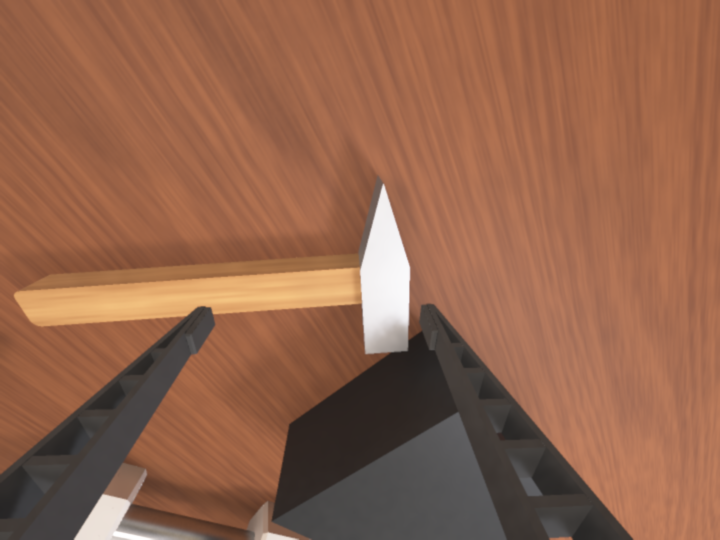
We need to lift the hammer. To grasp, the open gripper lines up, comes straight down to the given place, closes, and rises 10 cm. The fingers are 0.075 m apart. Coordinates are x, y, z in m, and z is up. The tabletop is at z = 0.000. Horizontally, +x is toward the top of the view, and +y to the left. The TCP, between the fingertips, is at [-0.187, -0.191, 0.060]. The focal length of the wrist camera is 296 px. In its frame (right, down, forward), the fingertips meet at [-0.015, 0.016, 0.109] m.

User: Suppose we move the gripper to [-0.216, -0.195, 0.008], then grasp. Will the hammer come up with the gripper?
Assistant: No

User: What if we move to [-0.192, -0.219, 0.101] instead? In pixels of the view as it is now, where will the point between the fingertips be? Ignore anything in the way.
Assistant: [418, 423]

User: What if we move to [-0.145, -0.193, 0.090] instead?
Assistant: [302, 232]
